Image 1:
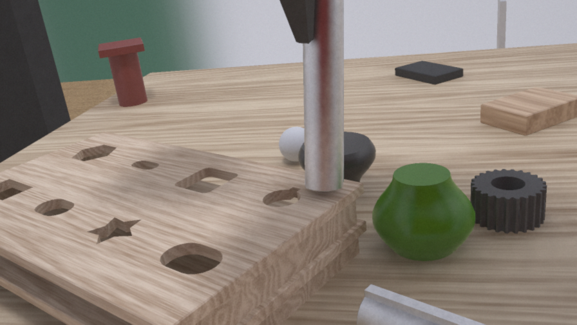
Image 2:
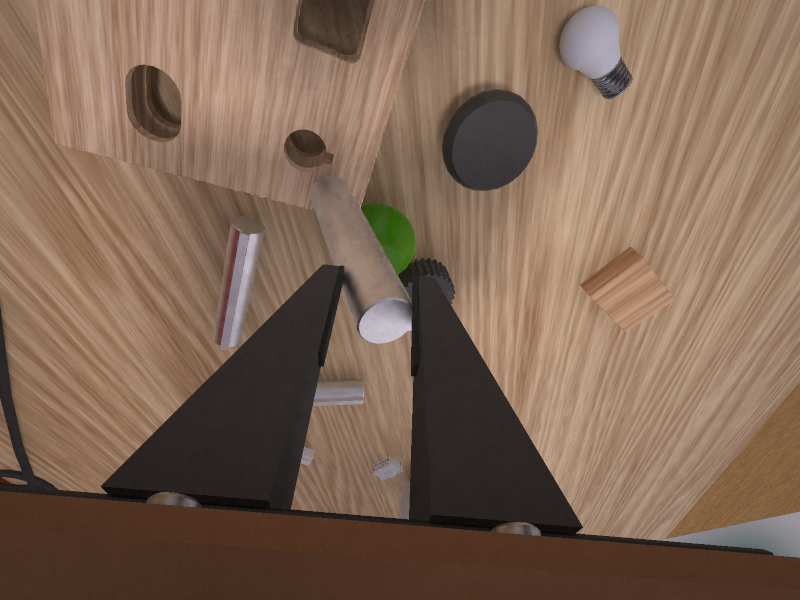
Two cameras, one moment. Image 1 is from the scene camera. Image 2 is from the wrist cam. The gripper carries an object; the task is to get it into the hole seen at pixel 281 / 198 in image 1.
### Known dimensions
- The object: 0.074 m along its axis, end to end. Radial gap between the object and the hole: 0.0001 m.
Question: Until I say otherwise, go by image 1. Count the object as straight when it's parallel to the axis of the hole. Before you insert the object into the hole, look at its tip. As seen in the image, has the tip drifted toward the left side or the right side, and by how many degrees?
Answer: The left side, 5 degrees

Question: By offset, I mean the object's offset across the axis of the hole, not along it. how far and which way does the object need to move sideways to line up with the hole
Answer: 16.8 mm left

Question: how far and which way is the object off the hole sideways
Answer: 16.8 mm right

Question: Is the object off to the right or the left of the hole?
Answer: It's off to the right.

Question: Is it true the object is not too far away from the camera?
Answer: No

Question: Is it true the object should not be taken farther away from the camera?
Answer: Yes

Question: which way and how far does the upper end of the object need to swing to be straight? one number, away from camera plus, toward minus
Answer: -10°

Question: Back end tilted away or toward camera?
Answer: away
